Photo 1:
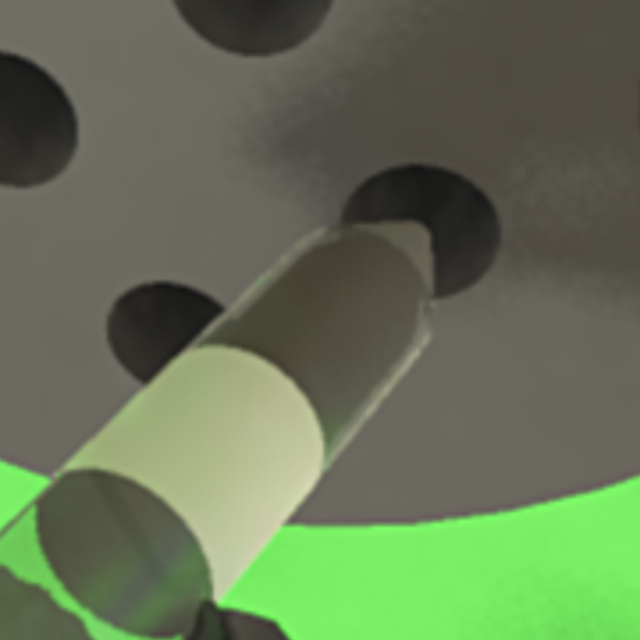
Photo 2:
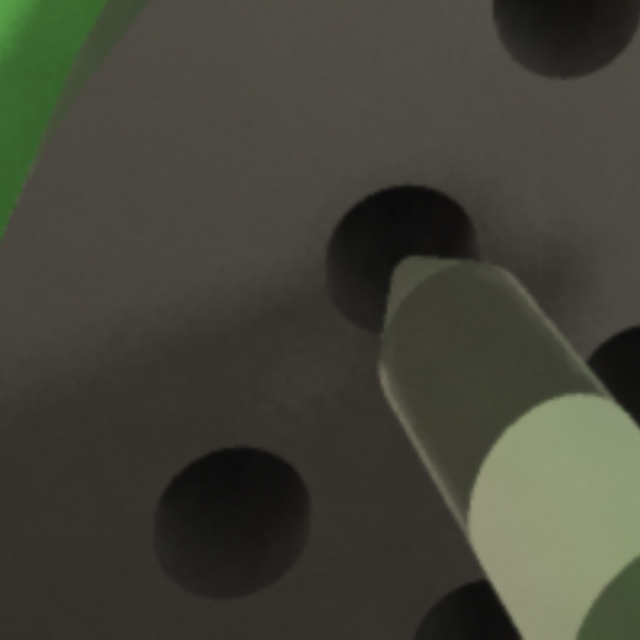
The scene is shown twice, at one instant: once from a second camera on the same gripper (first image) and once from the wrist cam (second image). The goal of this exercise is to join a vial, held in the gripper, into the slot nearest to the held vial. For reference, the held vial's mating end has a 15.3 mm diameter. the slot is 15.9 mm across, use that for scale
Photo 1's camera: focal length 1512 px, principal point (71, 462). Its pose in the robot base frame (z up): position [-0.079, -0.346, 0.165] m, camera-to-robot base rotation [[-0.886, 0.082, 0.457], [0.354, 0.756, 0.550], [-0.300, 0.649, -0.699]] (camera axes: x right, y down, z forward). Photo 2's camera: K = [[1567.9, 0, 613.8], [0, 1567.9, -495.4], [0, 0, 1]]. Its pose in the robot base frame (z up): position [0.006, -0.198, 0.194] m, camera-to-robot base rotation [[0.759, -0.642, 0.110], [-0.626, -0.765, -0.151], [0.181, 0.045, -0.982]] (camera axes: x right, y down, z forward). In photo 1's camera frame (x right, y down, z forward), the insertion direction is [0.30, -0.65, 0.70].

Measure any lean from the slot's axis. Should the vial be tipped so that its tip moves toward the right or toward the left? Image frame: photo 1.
Its tip should move toward the left.
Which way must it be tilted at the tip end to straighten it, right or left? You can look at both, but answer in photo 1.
left
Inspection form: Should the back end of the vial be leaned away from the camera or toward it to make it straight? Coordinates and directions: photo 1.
The back end should be leaned 3° away from the camera.
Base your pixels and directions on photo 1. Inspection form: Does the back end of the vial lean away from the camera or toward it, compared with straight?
The back end leans 3° toward the camera.
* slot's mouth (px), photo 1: (419, 234)
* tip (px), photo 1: (412, 239)
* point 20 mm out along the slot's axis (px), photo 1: (388, 354)
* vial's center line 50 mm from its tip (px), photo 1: (157, 516)
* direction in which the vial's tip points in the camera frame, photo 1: [0.54, -0.52, 0.66]
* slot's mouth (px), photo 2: (402, 260)
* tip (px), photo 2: (410, 275)
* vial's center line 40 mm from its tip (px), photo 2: (574, 514)
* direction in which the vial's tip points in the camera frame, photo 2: [-0.44, -0.03, 0.90]
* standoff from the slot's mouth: 2.1 mm
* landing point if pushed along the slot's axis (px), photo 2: (409, 264)
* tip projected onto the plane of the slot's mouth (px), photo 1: (415, 227)
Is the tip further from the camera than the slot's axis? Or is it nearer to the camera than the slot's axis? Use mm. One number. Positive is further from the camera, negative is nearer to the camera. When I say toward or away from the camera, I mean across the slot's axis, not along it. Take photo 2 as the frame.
0.5
